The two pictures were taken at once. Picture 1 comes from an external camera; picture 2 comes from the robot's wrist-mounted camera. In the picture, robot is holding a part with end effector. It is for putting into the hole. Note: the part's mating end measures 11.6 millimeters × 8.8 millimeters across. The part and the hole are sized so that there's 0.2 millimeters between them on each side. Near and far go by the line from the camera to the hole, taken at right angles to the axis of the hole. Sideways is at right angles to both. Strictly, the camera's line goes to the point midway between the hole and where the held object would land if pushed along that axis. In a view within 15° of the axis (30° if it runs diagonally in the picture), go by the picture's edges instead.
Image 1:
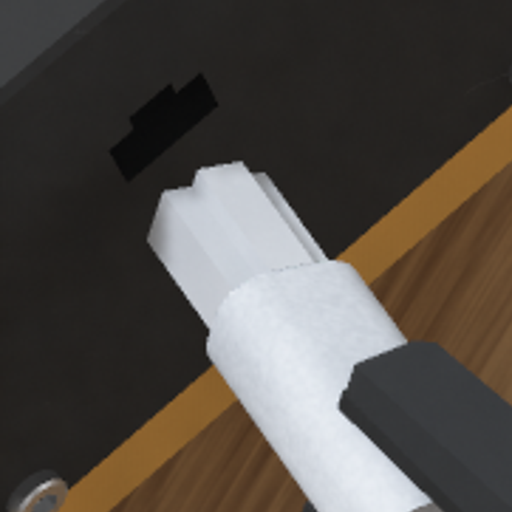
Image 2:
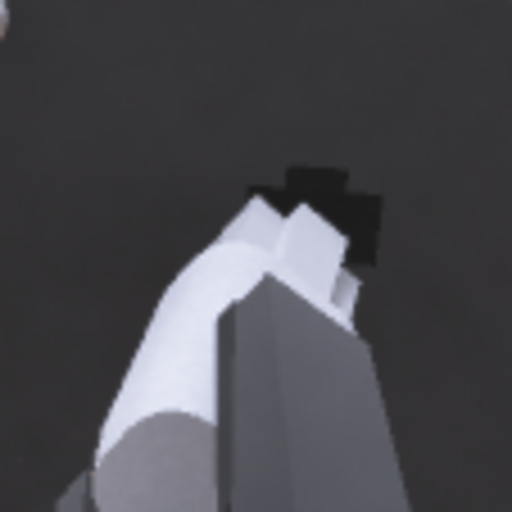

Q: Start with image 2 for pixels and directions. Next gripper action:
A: Tilt the part's tail end 8 deg right and 5 deg farther from the camera, pivoting on its tip. Turn it 35 deg counterclockwise, as seen from its tail end. Move the part 2.6 mm right and 1.4 mm farther from the camera. Then slide it straight in.
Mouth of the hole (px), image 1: (164, 127)
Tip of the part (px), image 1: (204, 204)
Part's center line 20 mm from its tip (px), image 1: (304, 344)
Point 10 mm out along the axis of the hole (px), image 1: (227, 189)
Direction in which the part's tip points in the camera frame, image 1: [-0.56, -0.69, 0.46]
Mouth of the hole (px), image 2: (311, 226)
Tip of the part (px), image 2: (284, 264)
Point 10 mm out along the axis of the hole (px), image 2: (315, 276)
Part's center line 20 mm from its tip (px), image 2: (251, 356)
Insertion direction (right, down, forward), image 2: [0.00, -0.46, 0.89]
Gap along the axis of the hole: 10.1 mm
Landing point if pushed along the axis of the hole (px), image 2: (281, 214)
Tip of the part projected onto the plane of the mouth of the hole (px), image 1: (140, 141)
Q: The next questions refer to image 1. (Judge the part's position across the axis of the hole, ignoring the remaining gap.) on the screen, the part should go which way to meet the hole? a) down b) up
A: b
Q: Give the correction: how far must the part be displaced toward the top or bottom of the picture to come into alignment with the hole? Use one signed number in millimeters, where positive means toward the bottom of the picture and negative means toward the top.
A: -2.6 mm
